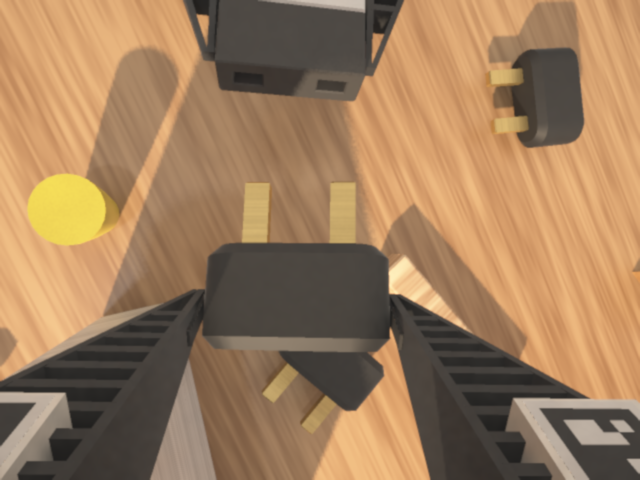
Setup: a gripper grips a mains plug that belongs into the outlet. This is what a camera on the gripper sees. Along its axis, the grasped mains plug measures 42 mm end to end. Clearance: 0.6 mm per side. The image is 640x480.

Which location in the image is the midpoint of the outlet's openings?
[290, 83]
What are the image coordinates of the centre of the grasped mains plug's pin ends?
[300, 183]
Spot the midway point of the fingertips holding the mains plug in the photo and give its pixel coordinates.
[297, 298]
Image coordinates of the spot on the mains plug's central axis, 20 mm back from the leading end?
[298, 259]
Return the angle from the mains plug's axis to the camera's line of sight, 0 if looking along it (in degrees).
70
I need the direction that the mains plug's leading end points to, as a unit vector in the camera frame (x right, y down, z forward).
[0.02, -0.98, 0.21]
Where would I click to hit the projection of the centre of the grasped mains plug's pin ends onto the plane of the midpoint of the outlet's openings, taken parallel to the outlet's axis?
[303, 92]
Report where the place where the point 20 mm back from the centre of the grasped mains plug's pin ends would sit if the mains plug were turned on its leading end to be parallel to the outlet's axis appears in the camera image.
[298, 259]
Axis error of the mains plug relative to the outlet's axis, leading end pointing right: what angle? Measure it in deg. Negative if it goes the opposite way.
0
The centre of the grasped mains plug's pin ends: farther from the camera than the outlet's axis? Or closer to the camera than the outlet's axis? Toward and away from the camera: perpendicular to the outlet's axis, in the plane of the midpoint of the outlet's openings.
Farther
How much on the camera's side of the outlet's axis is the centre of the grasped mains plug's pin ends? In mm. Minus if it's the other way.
-4.3
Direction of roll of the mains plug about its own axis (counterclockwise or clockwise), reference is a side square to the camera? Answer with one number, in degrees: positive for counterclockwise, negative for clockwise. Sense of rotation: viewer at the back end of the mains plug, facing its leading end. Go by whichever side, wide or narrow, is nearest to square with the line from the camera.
7
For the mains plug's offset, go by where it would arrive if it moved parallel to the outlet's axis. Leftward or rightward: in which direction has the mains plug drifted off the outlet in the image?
Rightward
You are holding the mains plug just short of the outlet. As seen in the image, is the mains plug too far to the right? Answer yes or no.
Yes
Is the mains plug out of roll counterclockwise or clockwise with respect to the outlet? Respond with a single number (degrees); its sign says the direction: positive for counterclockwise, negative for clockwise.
11
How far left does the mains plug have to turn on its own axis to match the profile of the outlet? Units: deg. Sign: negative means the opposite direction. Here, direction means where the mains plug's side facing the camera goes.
-11
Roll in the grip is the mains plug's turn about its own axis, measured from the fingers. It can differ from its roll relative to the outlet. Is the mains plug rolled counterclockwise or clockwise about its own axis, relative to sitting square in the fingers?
Counterclockwise
